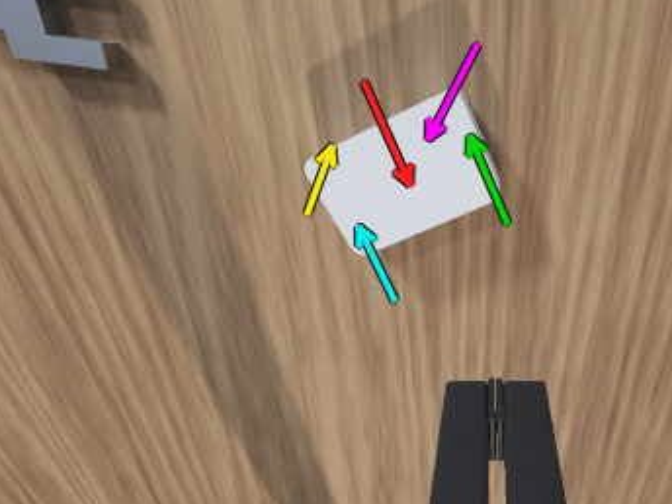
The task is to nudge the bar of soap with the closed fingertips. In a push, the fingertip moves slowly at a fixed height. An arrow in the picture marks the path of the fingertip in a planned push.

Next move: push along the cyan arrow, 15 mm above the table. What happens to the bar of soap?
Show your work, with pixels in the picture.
The push goes from (394, 299) to (359, 227).
In the picture, it goes mostly up.
The center of mass is at (406, 174).
The push's line passes left of the center of mass.
Pushing up, left of the center of mass, turns it clockwise.
Answer: It slides, and turns clockwise by about 15° (seen from above).
